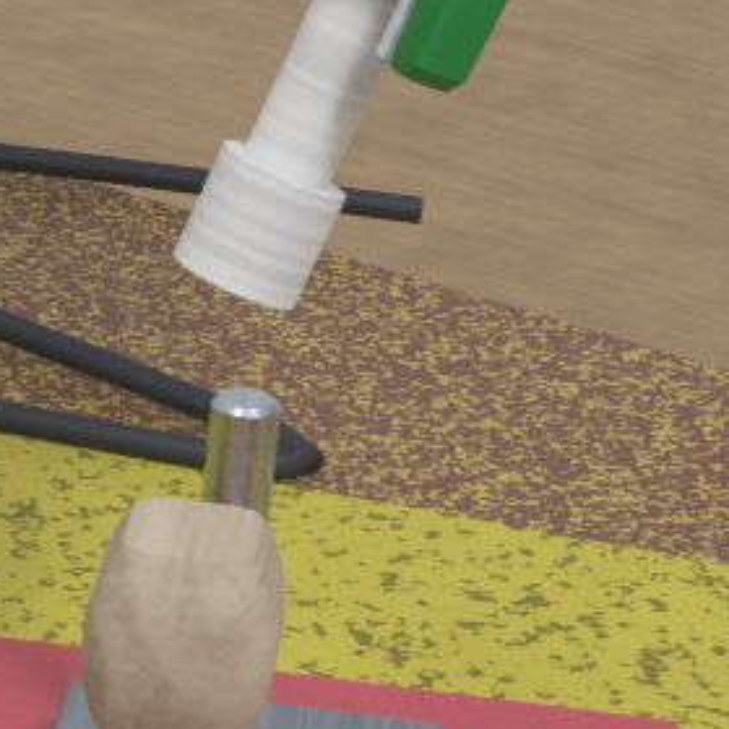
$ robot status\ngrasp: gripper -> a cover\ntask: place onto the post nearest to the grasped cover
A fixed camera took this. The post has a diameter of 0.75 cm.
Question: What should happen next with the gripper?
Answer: Tilt the cover's top 19° left and 8° towards the camera, pivoting on its lower end. Move the cover 2.8 mm right and 1.4 mm away from the camera. Then push it straight on.
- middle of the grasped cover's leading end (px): x=232, y=282
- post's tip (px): x=246, y=398
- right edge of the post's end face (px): x=275, y=401
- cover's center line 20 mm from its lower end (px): x=314, y=107
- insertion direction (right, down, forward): [-0.06, 0.89, 0.45]
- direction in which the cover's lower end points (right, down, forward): [-0.39, 0.86, 0.33]
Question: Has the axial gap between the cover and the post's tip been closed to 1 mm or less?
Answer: no
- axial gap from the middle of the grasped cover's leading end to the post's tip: 13.3 mm
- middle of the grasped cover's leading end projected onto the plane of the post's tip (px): x=220, y=400
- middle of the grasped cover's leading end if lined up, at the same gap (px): x=259, y=280
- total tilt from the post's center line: 20°
